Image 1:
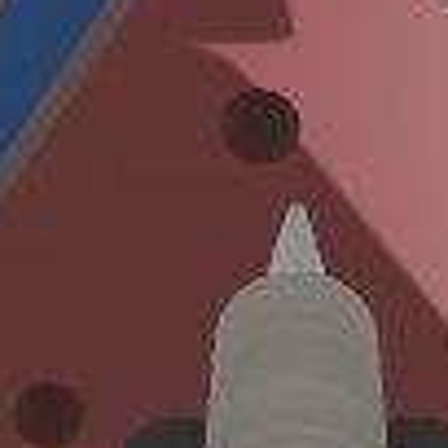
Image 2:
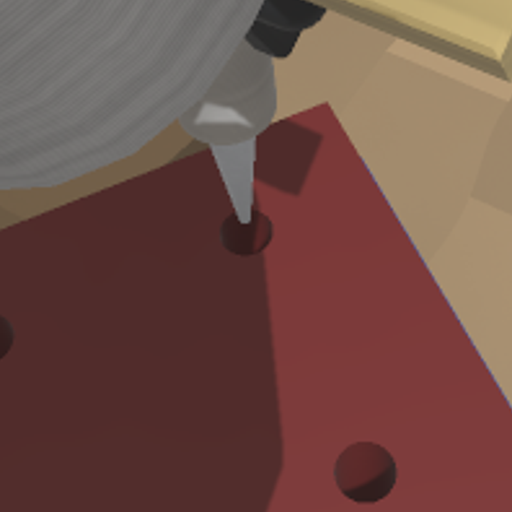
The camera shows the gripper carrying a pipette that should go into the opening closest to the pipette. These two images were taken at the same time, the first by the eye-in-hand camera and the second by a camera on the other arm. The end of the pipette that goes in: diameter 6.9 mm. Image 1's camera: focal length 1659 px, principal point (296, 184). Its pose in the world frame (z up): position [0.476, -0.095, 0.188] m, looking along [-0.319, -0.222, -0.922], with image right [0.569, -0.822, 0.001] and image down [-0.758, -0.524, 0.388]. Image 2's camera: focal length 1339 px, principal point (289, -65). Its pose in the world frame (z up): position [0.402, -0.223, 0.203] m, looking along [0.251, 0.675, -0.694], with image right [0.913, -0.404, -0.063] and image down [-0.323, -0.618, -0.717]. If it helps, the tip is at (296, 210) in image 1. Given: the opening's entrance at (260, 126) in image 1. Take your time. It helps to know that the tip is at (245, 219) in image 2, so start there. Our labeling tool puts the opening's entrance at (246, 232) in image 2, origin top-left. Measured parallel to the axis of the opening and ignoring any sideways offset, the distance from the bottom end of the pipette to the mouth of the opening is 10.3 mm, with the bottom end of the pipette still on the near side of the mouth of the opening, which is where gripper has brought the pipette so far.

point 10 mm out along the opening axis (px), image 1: (257, 168)
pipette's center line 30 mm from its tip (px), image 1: (296, 389)
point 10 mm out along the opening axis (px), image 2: (239, 188)
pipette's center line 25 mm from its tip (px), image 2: (225, 95)
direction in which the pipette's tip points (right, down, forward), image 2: [0.07, 0.71, 0.70]
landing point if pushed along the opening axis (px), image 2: (251, 263)
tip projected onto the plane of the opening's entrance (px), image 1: (296, 165)

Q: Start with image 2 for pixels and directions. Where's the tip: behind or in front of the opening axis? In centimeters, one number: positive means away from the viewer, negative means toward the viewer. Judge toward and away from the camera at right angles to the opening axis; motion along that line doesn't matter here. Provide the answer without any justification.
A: -0.50

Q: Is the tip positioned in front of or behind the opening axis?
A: in front

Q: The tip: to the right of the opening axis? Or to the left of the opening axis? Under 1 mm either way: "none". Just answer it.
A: none

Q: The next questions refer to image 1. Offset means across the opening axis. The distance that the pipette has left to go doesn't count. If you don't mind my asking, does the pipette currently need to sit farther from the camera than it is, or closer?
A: closer

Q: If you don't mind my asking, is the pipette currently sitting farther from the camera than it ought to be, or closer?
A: farther

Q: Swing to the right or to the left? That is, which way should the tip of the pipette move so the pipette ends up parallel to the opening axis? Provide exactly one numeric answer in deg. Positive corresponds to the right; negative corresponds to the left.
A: 0
